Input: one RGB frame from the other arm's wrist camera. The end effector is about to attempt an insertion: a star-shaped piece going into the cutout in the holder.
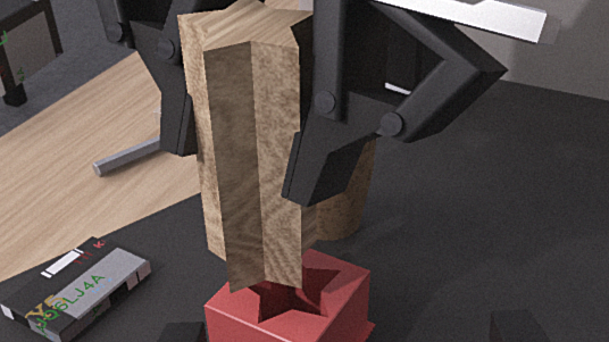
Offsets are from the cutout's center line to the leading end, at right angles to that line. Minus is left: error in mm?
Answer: -6.7 mm

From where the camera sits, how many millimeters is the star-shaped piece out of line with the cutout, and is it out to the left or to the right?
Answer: 6.7 mm, to the left

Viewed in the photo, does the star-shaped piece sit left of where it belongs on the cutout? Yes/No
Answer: Yes

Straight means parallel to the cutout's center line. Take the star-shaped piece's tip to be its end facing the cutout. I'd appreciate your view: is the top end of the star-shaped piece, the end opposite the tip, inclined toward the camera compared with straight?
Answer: Yes

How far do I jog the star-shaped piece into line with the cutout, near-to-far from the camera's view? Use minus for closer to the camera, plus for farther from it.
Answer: -3.9 mm

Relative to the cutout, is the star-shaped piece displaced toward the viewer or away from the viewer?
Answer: Away from the viewer

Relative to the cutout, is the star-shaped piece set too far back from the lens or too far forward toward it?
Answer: Too far back from the lens, 3.9 mm.
